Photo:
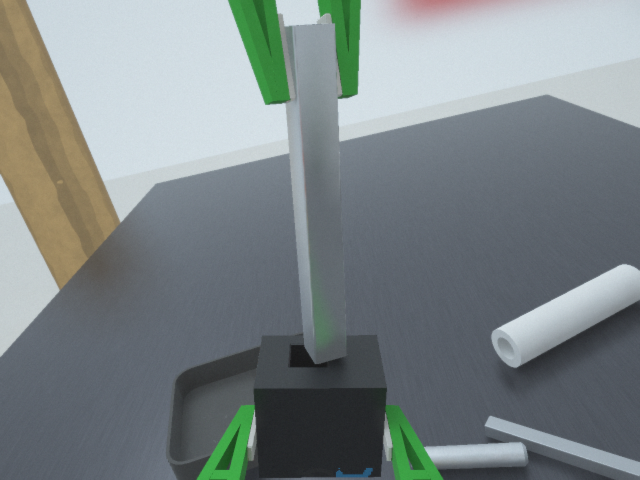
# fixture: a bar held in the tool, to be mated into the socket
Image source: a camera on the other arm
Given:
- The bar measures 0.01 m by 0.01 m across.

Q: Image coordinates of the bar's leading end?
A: [325, 350]
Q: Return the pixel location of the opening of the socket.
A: [308, 354]
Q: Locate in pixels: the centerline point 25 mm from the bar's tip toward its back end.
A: [321, 274]
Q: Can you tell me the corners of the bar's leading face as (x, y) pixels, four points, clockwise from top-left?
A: [303, 345], [334, 337], [348, 355], [315, 364]
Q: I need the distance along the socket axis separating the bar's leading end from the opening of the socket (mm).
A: 1.5
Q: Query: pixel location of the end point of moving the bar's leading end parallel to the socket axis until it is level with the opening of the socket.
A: [325, 354]
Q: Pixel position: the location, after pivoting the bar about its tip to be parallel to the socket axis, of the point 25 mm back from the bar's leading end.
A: [326, 274]
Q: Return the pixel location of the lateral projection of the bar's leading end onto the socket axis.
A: [308, 350]
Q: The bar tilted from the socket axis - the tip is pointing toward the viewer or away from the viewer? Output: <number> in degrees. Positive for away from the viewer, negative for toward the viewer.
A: 0
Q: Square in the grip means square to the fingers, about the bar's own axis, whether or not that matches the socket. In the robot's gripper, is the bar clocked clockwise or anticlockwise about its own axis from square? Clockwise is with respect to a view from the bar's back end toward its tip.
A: Clockwise
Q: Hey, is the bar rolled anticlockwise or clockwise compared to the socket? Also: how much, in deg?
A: 21° anticlockwise
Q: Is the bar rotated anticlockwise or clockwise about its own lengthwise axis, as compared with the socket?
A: Anticlockwise
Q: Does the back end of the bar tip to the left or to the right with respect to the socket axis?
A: Left
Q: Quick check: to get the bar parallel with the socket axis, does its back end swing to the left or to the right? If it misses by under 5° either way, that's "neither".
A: neither
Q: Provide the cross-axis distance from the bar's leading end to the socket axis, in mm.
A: 4.9
